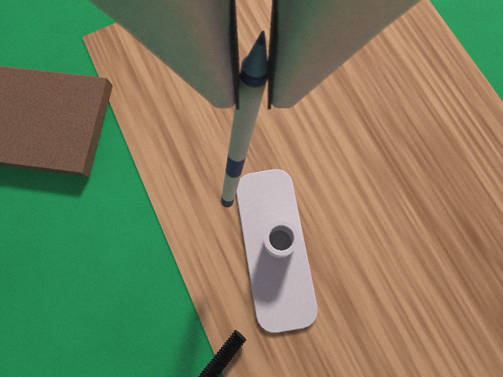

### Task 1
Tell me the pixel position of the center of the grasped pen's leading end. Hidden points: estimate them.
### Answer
(227, 201)
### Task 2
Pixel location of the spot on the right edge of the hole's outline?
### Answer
(293, 238)
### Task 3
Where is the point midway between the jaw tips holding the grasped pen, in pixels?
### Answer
(253, 88)
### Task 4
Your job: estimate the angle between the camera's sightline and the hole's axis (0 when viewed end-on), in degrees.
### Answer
7°
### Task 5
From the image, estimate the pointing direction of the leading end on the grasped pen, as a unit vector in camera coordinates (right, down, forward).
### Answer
[-0.12, 0.29, 0.95]
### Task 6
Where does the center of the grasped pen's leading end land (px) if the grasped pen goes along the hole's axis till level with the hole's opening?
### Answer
(230, 208)
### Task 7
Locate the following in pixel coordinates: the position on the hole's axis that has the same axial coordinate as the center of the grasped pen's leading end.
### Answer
(282, 234)
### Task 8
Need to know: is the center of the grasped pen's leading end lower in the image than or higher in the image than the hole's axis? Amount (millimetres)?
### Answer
higher, 18.3 mm
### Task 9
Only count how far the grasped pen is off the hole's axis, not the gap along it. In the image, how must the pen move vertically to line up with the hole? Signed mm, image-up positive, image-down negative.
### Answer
-18.3 mm
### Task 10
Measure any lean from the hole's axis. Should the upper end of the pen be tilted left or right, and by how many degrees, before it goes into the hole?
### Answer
Left, 9 degrees
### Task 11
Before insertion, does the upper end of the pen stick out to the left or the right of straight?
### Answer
right
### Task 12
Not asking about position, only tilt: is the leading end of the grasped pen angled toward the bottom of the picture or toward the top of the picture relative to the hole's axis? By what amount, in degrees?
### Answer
down, 3°
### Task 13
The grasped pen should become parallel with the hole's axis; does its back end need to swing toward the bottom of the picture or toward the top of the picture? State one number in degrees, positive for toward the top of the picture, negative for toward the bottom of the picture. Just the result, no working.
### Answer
-3
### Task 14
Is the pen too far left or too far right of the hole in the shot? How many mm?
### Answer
Left, 31.0 mm
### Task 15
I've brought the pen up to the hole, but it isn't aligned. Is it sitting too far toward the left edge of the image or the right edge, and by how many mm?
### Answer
The left edge, 31.0 mm
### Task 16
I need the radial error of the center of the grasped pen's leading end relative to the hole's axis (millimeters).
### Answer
36.0 mm
